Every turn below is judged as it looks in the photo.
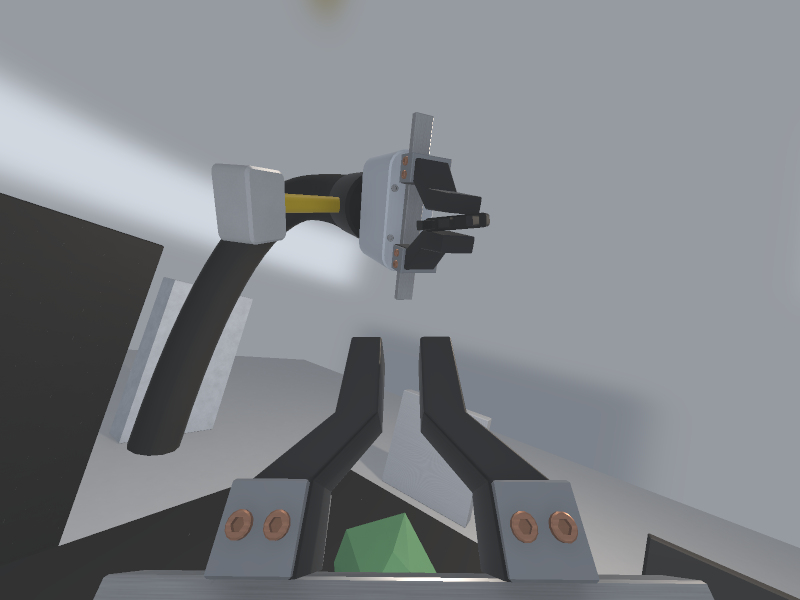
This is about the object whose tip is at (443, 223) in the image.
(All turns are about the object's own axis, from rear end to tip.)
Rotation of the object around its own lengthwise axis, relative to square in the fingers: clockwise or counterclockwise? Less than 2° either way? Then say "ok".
counterclockwise
